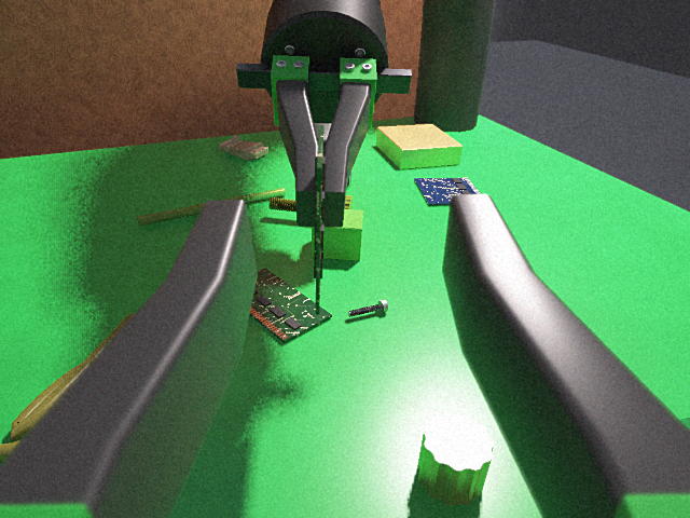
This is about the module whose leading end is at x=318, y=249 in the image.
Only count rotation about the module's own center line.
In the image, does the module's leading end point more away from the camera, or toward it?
toward
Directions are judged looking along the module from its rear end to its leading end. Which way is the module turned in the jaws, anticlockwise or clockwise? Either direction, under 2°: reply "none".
none
